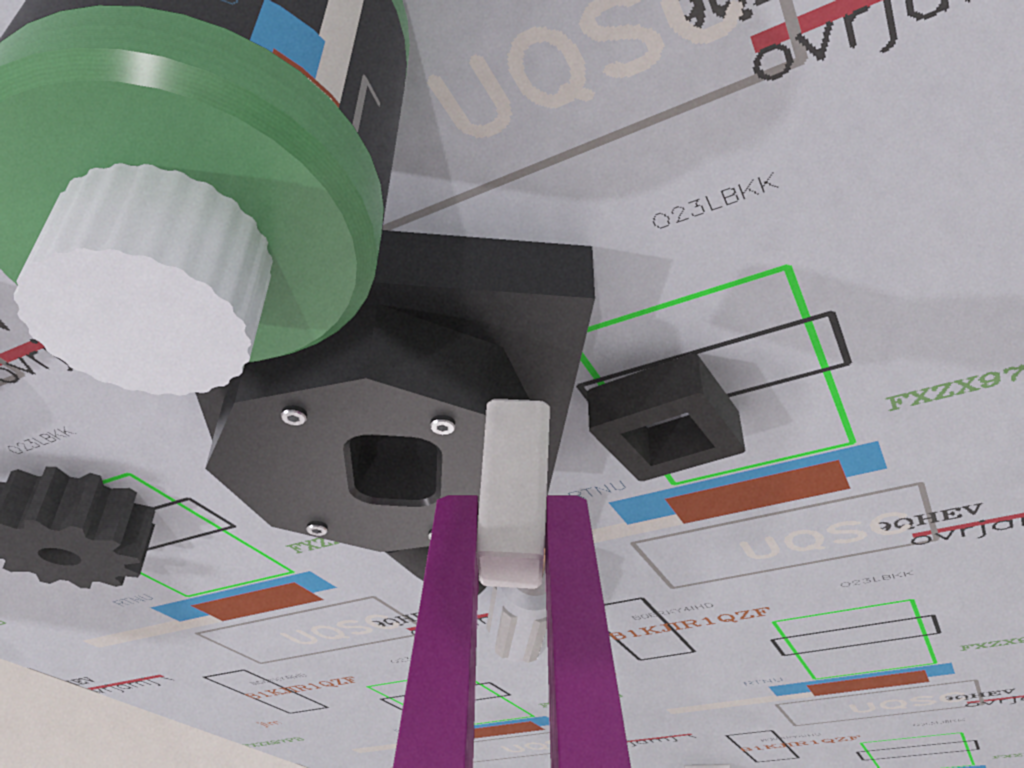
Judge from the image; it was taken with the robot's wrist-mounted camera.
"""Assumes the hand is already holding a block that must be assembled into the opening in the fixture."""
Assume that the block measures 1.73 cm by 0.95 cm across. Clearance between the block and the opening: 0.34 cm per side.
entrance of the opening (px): (393, 473)
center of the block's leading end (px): (518, 423)
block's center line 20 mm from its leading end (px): (511, 545)
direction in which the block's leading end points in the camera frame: [0.06, -0.88, 0.46]
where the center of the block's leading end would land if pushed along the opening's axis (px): (519, 384)
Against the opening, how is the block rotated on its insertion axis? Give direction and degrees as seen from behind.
Anticlockwise 5°
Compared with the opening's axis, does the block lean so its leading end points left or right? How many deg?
right, 1 degree
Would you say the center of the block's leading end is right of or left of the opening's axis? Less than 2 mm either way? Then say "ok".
right
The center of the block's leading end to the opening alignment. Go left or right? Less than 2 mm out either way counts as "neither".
left
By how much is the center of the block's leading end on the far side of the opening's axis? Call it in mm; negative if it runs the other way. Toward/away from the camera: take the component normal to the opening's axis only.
-31.0
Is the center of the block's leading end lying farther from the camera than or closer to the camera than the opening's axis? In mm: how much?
closer, 31.0 mm
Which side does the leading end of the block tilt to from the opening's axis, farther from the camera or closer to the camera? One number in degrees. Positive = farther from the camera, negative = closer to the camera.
-9
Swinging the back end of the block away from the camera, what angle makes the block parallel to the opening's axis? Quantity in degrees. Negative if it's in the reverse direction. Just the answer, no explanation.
-9
